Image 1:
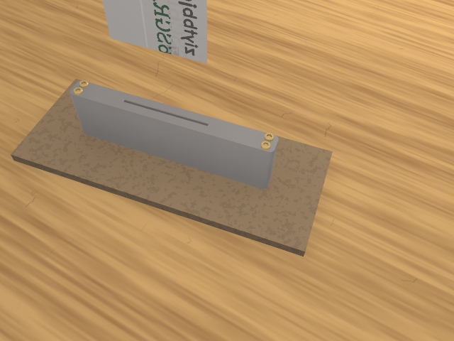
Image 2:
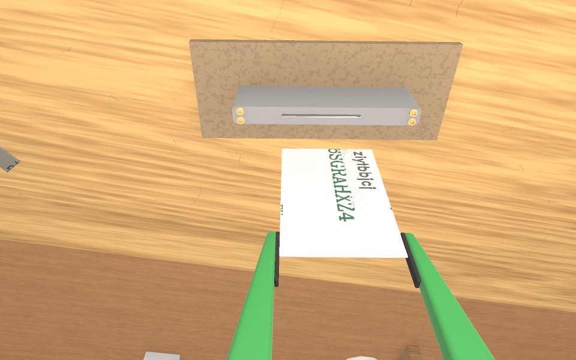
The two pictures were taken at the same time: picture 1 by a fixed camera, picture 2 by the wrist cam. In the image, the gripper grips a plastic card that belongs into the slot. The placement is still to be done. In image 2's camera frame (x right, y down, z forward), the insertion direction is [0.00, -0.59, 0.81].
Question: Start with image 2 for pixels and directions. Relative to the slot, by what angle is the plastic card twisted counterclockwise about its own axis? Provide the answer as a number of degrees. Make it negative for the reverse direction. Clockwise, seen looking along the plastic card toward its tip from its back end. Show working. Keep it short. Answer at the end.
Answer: Across its tip, its midline runs from (284, 149) to (369, 149)
Matched to the slot, that would run from (284, 149) to (369, 149)
So it's rolled about 0°
Final answer: 0
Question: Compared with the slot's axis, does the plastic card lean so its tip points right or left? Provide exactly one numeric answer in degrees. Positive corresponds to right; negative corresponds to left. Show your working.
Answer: Tip at (326, 149)
50 mm back along its center line: (335, 202)
If it were straight, that would be at (335, 202)
The difference has a component of 0.1 px left
At about 2.03 px/mm, that's 0.1 / 2.03 = 0.0 mm
Its back end leans asin(0.0 / 50) = 0° that way
Final answer: 0
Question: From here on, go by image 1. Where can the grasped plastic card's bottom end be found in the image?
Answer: (158, 50)
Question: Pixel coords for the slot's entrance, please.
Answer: (164, 112)
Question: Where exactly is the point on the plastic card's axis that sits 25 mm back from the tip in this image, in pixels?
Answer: (152, 6)
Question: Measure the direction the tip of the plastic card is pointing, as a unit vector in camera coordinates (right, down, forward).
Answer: [-0.03, 0.60, 0.80]
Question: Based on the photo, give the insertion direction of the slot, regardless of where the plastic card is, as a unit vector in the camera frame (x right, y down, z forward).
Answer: [-0.03, 0.61, 0.80]
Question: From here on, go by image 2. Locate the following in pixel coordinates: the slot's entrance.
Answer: (321, 115)
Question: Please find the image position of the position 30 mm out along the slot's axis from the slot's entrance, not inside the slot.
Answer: (324, 137)
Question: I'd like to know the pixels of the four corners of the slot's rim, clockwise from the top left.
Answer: (283, 114), (359, 115), (359, 117), (283, 116)
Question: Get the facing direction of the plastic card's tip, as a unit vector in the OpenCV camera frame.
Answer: [0.00, -0.59, 0.81]
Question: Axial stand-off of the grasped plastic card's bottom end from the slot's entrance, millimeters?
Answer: 45.0 mm
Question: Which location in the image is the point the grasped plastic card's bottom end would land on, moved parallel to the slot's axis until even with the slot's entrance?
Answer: (321, 115)
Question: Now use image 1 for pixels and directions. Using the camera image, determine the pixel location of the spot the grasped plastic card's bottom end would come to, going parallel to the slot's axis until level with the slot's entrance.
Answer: (165, 112)
